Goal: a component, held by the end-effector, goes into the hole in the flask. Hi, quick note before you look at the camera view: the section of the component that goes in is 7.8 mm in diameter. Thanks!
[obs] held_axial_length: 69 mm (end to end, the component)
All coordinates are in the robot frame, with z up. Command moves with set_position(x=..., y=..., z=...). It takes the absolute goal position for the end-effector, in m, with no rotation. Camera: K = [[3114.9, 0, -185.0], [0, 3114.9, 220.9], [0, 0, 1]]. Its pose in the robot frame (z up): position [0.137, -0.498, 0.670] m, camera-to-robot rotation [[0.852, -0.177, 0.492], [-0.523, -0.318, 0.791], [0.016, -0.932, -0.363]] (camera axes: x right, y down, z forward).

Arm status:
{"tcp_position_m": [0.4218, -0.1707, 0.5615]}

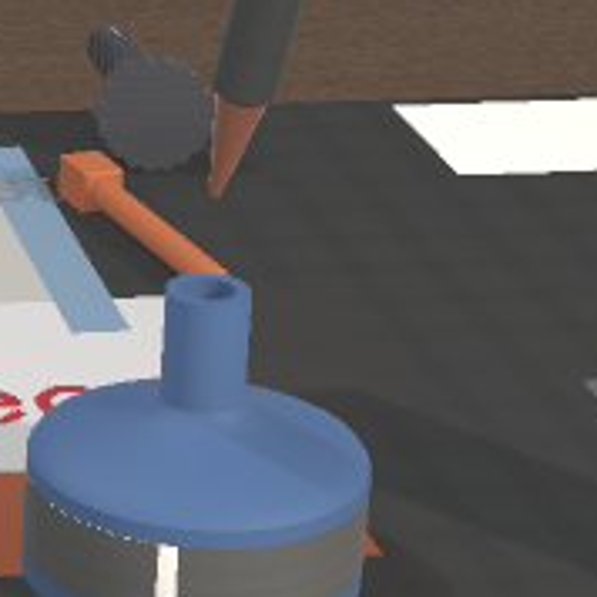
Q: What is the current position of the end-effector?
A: [0.4218, -0.1707, 0.5615]
